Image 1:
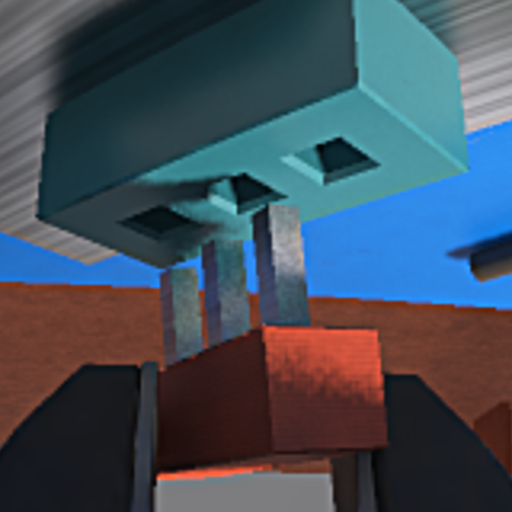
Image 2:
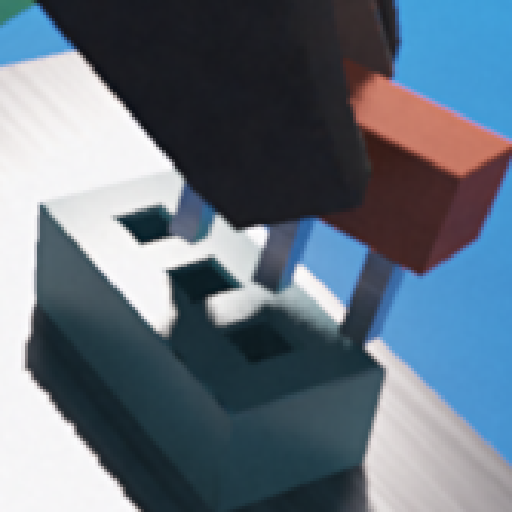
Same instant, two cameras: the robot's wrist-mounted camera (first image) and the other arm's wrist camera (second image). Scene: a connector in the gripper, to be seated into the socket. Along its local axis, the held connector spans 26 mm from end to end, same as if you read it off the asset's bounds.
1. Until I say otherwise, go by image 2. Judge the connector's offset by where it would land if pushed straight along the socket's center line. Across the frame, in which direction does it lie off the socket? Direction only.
right
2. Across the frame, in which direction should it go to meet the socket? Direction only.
left
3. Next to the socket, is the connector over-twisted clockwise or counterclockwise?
counterclockwise
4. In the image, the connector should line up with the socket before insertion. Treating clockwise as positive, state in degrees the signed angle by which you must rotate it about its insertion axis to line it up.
+21°
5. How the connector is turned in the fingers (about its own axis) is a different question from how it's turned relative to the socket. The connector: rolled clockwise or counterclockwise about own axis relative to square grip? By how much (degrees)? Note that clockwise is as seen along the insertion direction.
25° clockwise
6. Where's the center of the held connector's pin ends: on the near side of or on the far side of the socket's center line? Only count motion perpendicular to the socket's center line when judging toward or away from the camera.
near side
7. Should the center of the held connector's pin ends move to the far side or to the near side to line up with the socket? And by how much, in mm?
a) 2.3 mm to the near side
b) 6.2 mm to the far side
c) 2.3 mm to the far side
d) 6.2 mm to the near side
c
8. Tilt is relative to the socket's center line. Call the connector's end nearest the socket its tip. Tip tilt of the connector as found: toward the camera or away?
As found, the tip is tilted 5° toward the camera.
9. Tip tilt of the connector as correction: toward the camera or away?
As correction, the tip should be tilted 5° away from the camera.
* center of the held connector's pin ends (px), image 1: (221, 243)
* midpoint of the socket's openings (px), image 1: (239, 194)
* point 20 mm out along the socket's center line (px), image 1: (237, 373)
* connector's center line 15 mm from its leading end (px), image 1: (232, 372)
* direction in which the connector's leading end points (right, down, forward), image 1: [-0.07, -0.99, 0.11]
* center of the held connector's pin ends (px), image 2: (271, 284)
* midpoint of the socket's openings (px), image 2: (203, 278)
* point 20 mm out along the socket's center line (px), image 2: (224, 130)
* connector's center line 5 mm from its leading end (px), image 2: (283, 247)
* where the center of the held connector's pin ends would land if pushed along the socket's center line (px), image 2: (268, 300)
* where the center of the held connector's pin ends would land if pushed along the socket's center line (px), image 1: (222, 225)
